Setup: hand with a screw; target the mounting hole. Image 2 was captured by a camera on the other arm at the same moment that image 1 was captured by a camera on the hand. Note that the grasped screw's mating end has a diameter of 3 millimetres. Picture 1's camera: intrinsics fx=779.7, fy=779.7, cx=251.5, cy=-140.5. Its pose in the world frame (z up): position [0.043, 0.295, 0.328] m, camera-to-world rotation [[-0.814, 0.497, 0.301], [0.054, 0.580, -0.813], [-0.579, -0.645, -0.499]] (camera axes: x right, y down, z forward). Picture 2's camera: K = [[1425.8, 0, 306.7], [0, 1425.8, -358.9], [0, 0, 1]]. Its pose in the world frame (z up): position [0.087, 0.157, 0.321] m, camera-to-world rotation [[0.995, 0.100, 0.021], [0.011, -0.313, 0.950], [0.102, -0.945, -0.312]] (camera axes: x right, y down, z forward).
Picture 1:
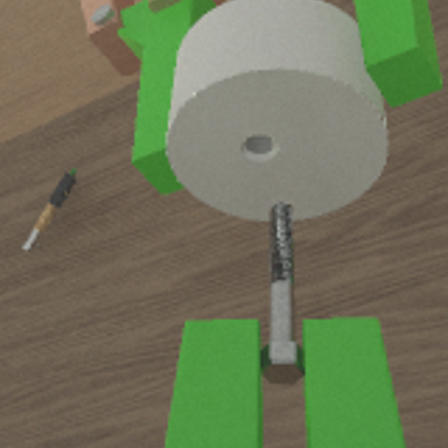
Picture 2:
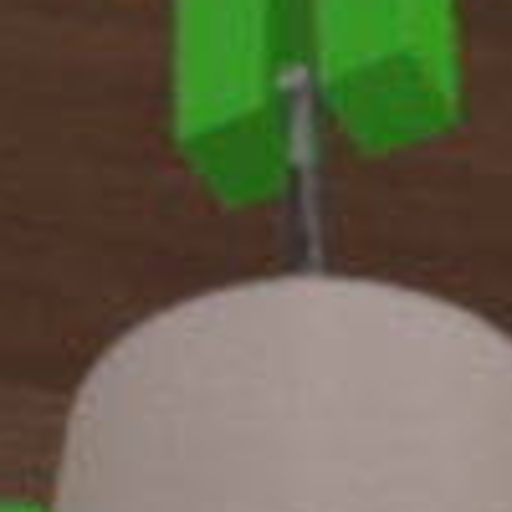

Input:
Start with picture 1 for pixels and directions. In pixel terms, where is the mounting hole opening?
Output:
(259, 148)
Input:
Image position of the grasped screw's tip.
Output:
(281, 208)
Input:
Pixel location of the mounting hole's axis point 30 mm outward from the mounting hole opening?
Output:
(259, 367)
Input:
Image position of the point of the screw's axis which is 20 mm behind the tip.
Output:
(282, 370)
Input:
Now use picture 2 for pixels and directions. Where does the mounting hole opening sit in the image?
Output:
(349, 438)
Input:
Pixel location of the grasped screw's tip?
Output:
(299, 290)
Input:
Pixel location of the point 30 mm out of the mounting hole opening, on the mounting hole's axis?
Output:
(344, 102)
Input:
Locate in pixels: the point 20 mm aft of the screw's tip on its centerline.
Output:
(307, 89)
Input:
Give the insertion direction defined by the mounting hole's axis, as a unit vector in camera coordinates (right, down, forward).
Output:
[-0.01, 0.43, -0.90]
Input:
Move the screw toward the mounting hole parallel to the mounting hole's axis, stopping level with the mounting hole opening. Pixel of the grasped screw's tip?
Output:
(296, 436)
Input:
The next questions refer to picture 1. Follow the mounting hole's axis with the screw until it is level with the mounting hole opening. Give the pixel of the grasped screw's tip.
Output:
(279, 139)
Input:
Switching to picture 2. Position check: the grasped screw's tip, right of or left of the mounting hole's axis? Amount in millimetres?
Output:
Left, 3.4 mm
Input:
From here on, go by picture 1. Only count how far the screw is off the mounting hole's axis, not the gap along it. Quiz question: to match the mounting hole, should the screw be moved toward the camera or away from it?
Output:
Away from it
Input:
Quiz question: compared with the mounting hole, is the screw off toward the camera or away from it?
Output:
Toward it
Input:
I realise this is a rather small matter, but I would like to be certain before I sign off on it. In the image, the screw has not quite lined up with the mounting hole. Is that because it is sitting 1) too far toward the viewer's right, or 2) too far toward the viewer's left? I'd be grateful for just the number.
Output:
1
